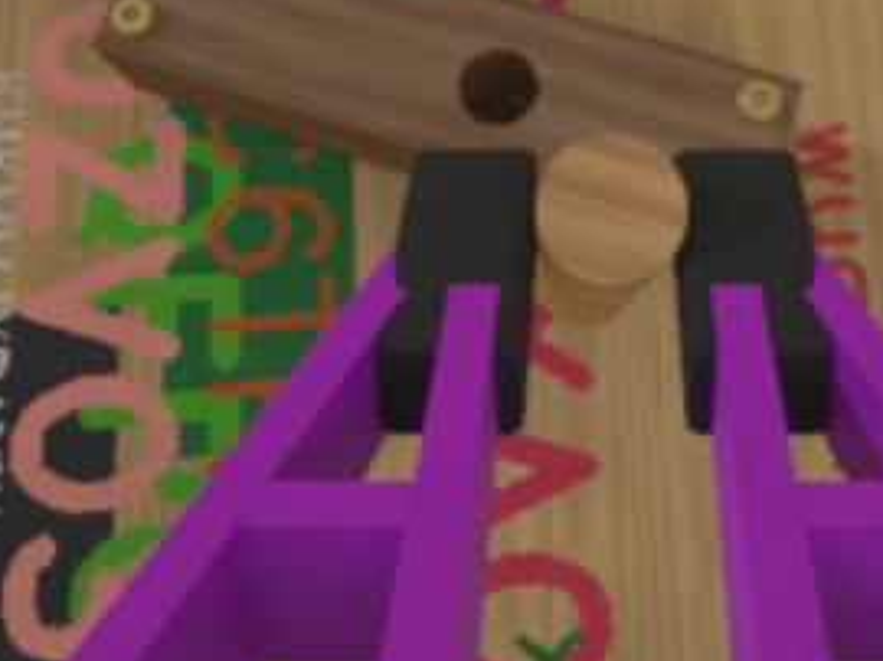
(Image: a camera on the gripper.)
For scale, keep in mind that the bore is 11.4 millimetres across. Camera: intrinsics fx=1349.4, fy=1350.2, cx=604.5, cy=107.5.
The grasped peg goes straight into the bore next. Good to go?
Not yet. Swing the grasped peg's back end 3 degrees to the left and 5 degrees toward the top of the picture, pivoting on its leading end. Move the grasped peg 12.7 mm to the left and 32.3 mm toward the top of the picture. Then push it straight in.

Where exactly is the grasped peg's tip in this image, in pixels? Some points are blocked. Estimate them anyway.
(584, 279)

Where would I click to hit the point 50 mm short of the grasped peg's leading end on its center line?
(604, 227)

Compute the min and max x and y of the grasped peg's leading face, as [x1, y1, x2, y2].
[537, 232, 631, 327]

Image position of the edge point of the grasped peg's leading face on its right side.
(631, 279)

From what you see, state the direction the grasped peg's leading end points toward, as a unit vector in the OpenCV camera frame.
[-0.05, 0.21, 0.98]

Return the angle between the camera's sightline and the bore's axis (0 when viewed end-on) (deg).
19 degrees

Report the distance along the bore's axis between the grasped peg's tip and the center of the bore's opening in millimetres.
25.5 mm

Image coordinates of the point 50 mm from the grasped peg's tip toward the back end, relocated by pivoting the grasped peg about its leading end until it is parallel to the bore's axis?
(575, 172)

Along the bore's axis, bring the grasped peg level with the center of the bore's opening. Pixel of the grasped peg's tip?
(587, 312)

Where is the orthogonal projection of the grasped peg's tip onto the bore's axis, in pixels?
(484, 21)
